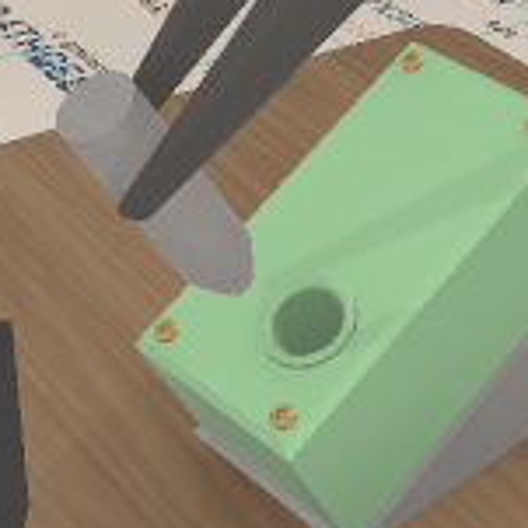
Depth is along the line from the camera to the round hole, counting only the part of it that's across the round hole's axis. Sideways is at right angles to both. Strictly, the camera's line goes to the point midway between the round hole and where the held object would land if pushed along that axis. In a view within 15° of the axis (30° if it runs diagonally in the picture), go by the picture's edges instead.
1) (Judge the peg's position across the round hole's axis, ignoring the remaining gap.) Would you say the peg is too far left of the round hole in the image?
Yes

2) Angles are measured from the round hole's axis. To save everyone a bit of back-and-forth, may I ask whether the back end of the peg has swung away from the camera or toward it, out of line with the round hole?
Away

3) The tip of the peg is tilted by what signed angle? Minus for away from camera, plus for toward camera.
+5°

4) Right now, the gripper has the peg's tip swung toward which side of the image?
Right
